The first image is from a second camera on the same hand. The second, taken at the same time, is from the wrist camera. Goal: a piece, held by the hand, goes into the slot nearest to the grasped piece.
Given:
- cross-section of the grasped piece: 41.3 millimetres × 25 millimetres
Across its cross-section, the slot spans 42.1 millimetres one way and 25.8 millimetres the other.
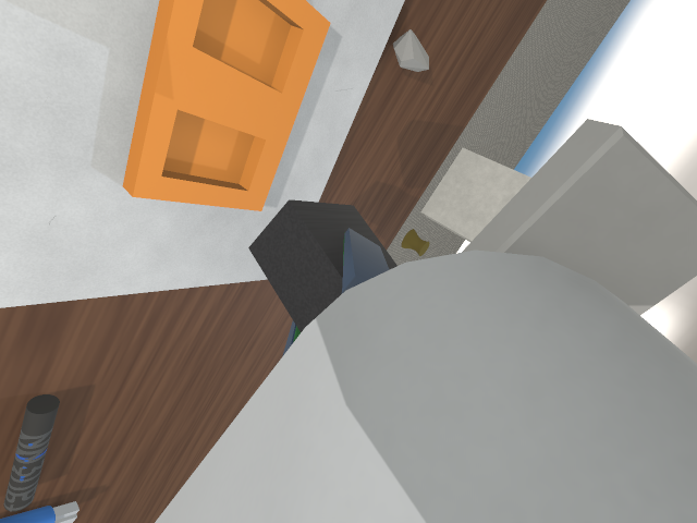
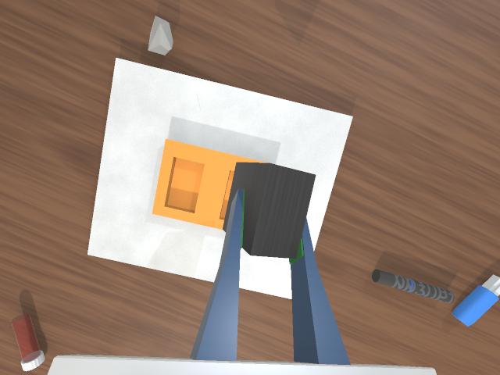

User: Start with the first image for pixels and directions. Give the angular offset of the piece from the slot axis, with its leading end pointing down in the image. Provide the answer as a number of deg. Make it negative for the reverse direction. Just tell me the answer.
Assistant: -18.6

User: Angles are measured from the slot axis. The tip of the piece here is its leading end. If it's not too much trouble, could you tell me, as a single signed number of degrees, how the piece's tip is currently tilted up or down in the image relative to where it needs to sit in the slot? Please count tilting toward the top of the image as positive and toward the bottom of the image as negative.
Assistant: +18.6°

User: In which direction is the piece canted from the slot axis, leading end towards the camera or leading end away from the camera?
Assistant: towards

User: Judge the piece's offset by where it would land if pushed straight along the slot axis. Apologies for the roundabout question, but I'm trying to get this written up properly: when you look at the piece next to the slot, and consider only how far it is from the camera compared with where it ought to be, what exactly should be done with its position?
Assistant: Move it closer to the camera

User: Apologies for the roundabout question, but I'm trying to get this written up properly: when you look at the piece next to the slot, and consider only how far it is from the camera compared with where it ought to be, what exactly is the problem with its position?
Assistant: It's too far from the camera

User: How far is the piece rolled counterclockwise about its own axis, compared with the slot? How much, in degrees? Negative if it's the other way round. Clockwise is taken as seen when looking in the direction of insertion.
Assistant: +0.4

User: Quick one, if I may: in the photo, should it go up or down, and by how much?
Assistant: Up, 1.6 mm

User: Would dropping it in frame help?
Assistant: No

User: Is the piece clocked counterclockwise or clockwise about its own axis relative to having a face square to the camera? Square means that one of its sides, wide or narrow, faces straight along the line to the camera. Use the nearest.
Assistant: counterclockwise
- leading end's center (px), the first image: (305, 224)
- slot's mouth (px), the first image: (218, 156)
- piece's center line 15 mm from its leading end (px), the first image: (326, 255)
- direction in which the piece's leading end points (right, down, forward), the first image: [-0.55, -0.81, 0.21]
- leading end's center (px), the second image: (248, 199)
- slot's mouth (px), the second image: (239, 198)
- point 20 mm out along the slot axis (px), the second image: (238, 202)
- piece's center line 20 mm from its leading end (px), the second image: (261, 204)
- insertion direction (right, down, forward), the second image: [0.00, -0.15, 0.99]
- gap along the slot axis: 50.2 mm
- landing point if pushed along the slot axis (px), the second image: (247, 189)
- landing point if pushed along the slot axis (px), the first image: (232, 171)
